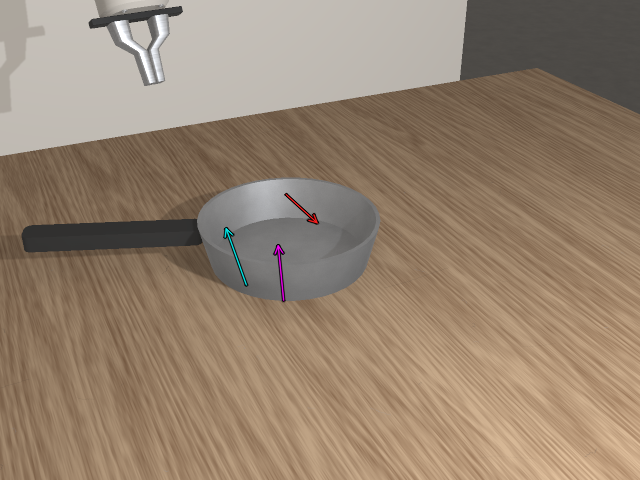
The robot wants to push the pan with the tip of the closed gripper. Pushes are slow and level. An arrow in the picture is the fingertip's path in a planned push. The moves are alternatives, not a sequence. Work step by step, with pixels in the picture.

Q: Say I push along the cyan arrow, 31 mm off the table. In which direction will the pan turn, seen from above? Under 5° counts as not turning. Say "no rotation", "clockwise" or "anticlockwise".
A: Center of mass: (276, 244)
Path: (246, 285) to (226, 228)
Looking along the push, its line passes 42 mm left of the center of mass.
Pushing on the left turns it clockwise.
Answer: clockwise

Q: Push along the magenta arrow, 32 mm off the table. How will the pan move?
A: Center of mass: (276, 244)
Path: (283, 300) to (278, 245)
The line of the push goes through the center of mass.
That leaves almost no lever to turn it.
Answer: It slides along with almost no turn.
